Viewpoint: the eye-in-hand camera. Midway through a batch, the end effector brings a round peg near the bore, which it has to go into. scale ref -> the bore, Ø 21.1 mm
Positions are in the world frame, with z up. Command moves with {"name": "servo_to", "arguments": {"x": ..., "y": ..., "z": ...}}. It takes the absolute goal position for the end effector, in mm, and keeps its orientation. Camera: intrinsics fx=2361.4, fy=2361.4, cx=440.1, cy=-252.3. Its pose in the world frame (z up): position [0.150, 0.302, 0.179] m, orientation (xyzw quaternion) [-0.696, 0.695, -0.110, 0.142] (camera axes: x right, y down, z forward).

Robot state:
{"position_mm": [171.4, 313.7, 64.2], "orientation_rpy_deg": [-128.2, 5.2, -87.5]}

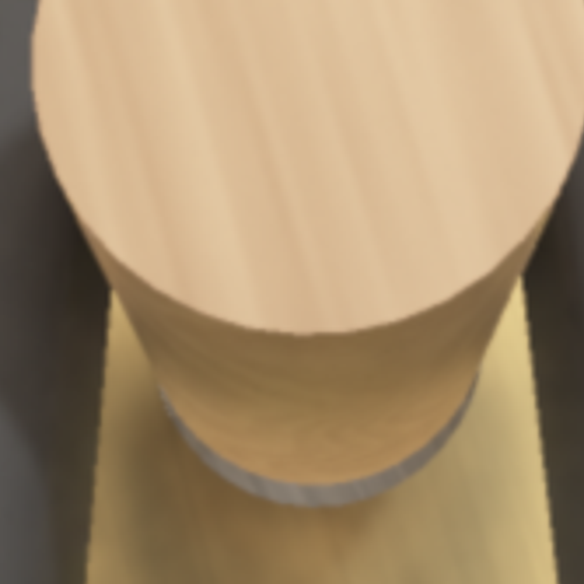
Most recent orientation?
[-128.2, 5.2, -87.5]
